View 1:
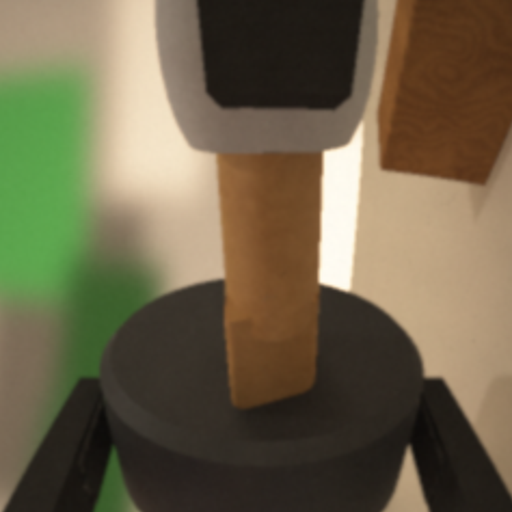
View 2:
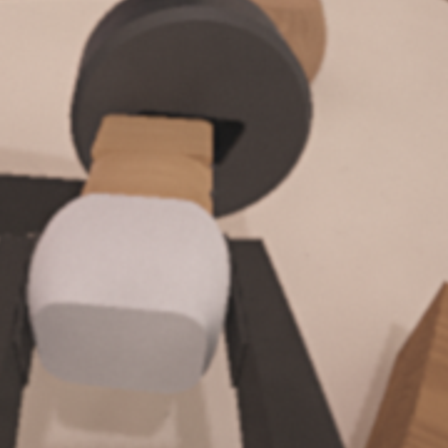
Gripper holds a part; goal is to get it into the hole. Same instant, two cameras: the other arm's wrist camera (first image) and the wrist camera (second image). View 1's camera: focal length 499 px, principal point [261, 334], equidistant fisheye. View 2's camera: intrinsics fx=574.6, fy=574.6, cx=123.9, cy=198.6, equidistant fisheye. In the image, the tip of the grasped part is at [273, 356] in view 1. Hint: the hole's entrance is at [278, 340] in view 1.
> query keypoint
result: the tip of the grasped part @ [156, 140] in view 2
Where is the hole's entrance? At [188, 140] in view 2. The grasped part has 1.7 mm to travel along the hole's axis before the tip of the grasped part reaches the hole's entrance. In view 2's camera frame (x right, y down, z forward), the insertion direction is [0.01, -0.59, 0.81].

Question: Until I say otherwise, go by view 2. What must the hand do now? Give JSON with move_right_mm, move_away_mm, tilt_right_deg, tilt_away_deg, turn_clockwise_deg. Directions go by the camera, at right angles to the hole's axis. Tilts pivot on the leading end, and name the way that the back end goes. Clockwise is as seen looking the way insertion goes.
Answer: {"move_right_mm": 7.6, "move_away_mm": 2.0, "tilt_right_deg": 6, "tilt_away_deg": 3, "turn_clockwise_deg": 6}
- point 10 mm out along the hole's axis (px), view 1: [279, 291]
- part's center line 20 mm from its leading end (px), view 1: [271, 249]
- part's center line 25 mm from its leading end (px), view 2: [146, 199]
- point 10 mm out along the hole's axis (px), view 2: [192, 163]
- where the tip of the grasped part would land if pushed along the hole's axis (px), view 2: [156, 137]
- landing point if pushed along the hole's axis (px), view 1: [273, 365]
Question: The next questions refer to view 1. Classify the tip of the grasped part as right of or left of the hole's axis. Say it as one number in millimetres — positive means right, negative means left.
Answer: -0.7
